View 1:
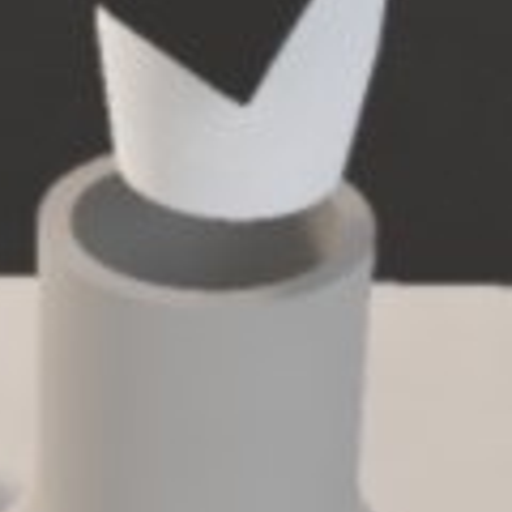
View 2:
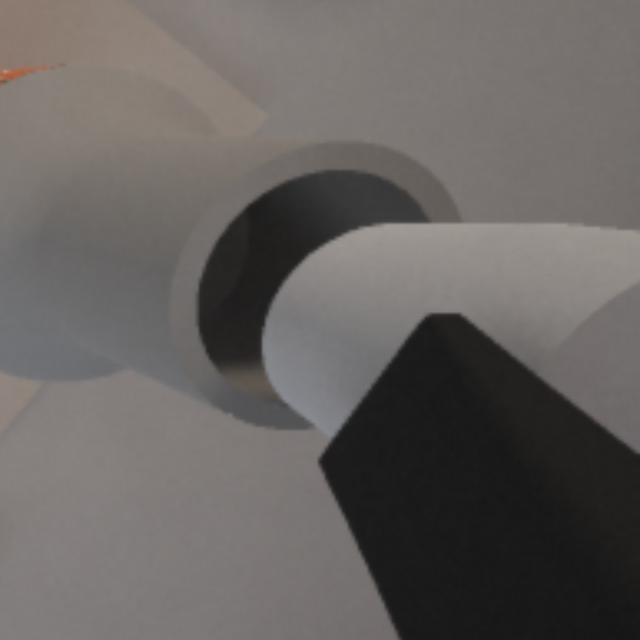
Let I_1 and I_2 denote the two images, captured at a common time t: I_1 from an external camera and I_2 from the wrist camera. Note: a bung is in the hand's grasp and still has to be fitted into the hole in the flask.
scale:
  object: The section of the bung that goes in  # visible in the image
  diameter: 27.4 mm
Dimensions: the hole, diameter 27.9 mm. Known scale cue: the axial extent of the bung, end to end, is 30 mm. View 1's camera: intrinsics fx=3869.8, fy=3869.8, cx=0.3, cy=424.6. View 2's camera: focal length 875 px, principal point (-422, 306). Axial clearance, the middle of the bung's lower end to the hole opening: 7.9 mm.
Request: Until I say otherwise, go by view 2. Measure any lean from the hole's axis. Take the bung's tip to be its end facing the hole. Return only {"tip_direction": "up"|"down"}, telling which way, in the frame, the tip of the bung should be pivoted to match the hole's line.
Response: {"tip_direction": "down"}
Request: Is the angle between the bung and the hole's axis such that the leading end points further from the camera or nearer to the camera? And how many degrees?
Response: Further, 1°
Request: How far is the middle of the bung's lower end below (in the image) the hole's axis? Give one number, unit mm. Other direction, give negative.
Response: 2.4
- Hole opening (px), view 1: (206, 222)
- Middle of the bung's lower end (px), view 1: (229, 160)
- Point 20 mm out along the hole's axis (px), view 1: (213, 45)
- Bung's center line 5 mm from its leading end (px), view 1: (232, 117)
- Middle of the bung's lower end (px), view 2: (369, 327)
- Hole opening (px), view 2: (317, 290)
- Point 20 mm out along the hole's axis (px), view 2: (492, 334)
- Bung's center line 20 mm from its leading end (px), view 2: (568, 391)
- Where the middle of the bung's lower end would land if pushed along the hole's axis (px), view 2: (310, 311)
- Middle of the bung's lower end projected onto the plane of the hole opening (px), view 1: (226, 229)
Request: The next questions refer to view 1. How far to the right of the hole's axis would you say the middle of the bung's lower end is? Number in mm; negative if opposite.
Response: 2.0
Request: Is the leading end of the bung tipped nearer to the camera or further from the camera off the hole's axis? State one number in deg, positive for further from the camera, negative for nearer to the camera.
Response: 2
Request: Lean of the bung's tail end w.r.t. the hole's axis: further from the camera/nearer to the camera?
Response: Nearer
